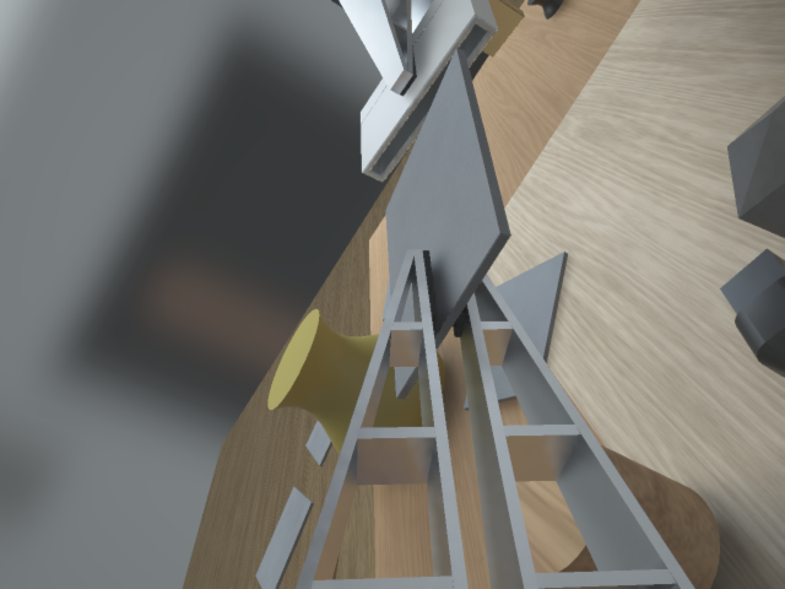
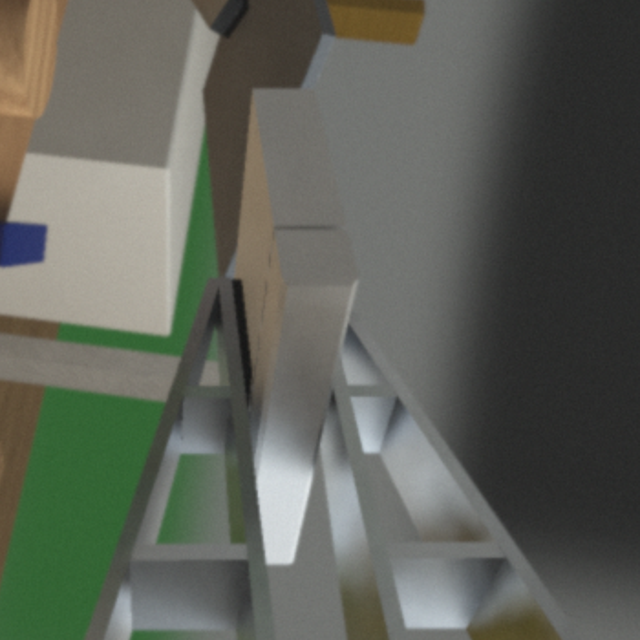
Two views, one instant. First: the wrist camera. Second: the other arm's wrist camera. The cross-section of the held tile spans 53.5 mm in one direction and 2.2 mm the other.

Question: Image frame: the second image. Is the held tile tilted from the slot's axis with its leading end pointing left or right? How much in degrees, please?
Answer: 0.0 degrees

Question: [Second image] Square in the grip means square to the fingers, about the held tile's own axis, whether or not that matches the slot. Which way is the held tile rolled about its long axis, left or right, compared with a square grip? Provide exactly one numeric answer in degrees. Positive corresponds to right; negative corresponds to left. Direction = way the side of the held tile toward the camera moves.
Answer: -16.6

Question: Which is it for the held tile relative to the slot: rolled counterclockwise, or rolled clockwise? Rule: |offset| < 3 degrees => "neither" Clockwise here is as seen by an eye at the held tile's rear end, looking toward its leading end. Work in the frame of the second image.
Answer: Counterclockwise

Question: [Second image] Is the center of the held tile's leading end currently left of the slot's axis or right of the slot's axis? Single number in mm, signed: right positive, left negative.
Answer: 3.2

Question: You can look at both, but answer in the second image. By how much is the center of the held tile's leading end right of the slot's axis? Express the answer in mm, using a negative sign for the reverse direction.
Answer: 3.2
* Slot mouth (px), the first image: x=424, y=107
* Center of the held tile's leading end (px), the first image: x=420, y=138
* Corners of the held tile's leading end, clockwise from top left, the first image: x=456, y=48, x=464, y=50, x=392, y=211, x=385, y=209
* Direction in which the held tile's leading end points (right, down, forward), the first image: [-0.04, -0.74, 0.67]
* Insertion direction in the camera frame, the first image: [-0.04, -0.74, 0.67]
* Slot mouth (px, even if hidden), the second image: x=262, y=255
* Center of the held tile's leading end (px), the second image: x=270, y=177
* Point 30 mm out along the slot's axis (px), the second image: x=246, y=139
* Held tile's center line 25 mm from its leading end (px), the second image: x=257, y=93
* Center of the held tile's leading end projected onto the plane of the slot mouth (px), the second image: x=283, y=253
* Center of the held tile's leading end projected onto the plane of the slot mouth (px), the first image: x=416, y=101

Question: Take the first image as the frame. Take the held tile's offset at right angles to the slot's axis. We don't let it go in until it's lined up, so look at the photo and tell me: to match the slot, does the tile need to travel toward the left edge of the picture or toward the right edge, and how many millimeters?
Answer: Toward the right edge, 2.1 mm

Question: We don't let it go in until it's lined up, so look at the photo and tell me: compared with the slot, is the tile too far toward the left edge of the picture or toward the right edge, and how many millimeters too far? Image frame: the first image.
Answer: Toward the left edge, 2.1 mm
